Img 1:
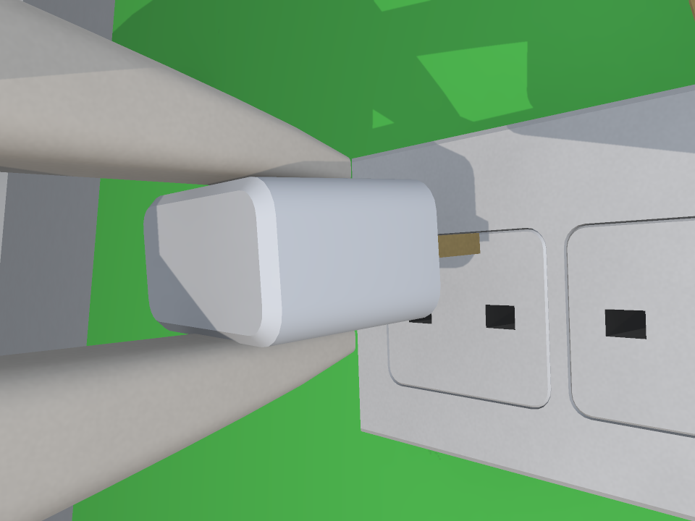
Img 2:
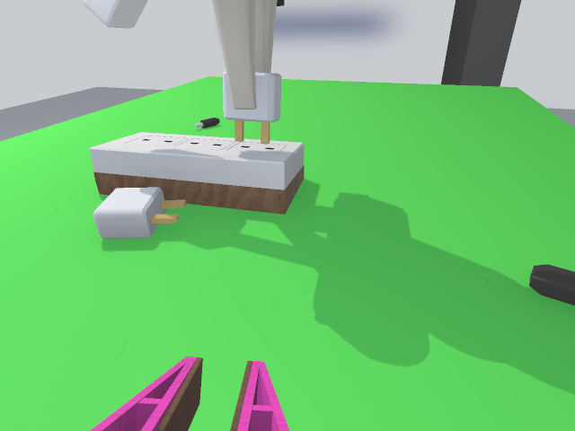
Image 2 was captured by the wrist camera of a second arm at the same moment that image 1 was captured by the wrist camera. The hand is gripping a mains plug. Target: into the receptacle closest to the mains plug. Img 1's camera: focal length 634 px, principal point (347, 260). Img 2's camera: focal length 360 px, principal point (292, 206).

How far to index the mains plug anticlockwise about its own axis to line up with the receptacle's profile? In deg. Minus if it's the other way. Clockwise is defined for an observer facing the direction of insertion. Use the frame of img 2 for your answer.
0.7
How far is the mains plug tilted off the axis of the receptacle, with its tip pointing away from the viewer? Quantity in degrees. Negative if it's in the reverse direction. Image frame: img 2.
-2.0
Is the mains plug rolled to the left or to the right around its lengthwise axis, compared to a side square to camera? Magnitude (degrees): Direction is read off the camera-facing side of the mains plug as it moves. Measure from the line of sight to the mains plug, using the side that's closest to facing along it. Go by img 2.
20.2° left
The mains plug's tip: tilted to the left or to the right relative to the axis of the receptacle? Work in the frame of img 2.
left
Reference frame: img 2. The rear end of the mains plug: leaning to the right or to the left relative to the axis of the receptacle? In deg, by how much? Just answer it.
2.0° right
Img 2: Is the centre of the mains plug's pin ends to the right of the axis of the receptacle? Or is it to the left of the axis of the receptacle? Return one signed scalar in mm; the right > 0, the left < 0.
-4.2
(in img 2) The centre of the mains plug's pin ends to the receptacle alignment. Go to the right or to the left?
right
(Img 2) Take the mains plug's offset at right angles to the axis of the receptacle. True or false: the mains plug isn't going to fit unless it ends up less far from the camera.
False
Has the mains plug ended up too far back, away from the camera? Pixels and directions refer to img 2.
No
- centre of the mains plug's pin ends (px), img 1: (427, 245)
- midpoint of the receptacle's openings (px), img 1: (457, 314)
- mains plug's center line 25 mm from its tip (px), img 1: (334, 252)
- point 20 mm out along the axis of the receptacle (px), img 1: (392, 322)
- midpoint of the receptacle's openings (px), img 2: (257, 147)
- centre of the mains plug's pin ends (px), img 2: (252, 142)
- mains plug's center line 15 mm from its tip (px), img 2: (252, 123)
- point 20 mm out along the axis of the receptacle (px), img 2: (256, 124)
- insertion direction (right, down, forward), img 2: [-0.01, 0.92, 0.38]
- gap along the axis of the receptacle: 7.9 mm
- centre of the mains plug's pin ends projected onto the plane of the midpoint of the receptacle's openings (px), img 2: (252, 152)
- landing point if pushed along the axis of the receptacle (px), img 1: (451, 244)
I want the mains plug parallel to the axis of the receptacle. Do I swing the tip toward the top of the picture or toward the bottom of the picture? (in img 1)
down
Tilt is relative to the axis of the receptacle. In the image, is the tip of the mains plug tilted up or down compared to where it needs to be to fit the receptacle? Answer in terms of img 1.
up
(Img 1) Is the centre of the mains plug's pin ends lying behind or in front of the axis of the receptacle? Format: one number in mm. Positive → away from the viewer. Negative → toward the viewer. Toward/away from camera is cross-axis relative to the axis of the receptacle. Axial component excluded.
0.1
